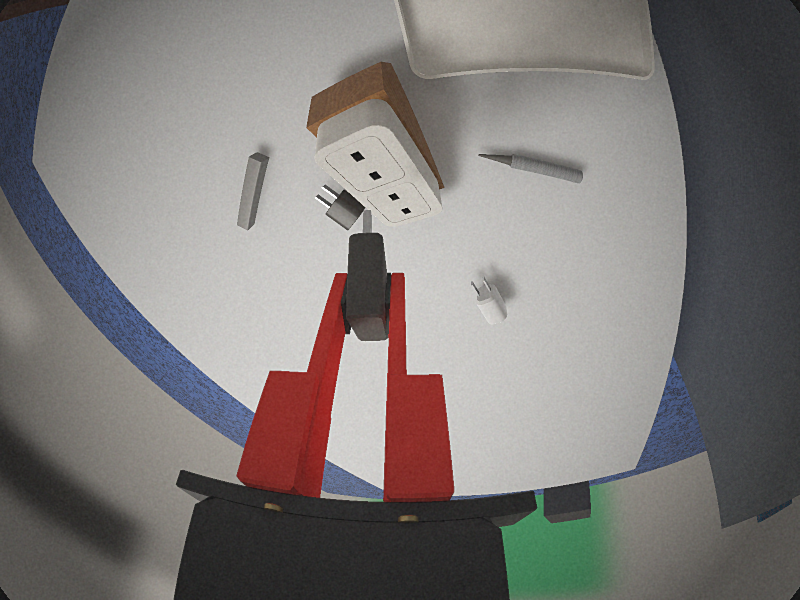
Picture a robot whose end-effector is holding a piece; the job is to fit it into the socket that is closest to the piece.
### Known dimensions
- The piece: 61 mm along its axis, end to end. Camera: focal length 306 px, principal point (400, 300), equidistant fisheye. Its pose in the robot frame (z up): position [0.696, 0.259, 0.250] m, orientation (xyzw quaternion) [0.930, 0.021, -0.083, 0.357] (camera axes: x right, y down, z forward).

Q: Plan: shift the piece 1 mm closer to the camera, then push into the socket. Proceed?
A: Not yet. Tilt the piece's tail end 3 degrees right and 5 degrees farther from the camera, pivoting on its tip. Twist it 24 degrees counterclockwise, as seen from its tail end. Then make that move, and push it straight in.
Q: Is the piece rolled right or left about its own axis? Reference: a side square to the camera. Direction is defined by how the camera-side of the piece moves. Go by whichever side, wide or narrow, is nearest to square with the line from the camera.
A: left
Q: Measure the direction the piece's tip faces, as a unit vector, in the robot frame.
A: [-0.18, 0.44, -0.88]
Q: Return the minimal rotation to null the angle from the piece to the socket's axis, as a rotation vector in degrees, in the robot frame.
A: [5, 2, 0]
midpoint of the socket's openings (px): (366, 166)
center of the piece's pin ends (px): (369, 225)
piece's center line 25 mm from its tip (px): (369, 264)
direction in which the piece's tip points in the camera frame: [-0.04, -0.93, 0.37]
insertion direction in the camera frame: [-0.08, -0.95, 0.29]
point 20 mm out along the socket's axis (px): (367, 191)
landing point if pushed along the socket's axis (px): (367, 167)
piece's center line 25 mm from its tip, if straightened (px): (371, 265)
